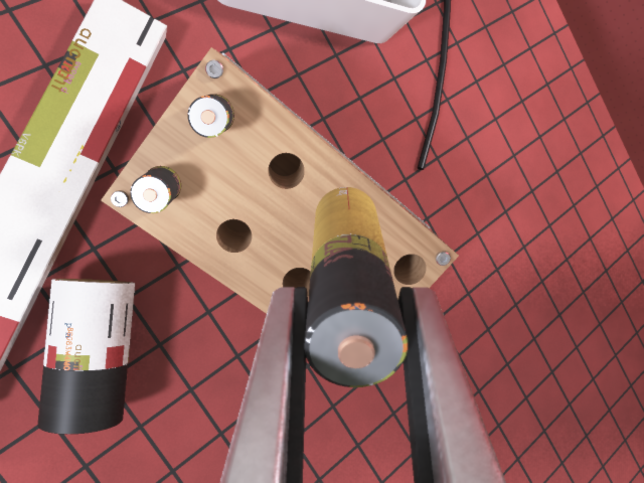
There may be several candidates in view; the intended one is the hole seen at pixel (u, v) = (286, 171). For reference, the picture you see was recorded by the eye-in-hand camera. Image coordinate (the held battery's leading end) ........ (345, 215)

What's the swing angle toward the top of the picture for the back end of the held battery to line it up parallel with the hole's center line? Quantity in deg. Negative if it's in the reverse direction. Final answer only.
7

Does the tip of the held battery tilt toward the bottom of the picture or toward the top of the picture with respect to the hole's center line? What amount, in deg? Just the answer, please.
up, 7°

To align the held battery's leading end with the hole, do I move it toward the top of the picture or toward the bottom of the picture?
down

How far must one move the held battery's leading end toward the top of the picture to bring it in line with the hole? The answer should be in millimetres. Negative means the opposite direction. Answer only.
-3.9

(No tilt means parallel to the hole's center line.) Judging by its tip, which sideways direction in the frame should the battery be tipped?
Left

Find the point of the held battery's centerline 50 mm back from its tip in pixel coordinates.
(356, 349)

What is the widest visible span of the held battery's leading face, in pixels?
61 px

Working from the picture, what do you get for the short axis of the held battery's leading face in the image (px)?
56 px

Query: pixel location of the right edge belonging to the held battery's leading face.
(376, 216)

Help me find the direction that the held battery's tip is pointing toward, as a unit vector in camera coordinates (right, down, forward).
[0.02, -0.42, 0.91]

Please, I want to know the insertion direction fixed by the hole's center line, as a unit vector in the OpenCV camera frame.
[-0.10, -0.31, 0.95]

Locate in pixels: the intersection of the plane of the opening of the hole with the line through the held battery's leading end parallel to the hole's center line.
(315, 161)
